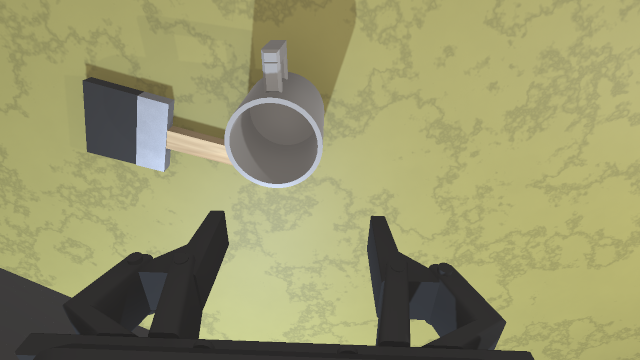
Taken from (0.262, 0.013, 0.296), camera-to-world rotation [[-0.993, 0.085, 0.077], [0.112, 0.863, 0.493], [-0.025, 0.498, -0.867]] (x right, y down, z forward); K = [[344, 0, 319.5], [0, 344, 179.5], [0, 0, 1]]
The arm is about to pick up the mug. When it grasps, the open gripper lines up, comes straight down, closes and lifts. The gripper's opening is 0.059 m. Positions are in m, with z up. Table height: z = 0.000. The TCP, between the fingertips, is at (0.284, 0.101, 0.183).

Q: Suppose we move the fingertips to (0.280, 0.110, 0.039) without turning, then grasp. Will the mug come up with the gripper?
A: Yes.

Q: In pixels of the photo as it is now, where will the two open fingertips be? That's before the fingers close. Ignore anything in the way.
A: (281, 124) and (356, 126)

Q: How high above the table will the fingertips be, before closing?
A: 0.039 m
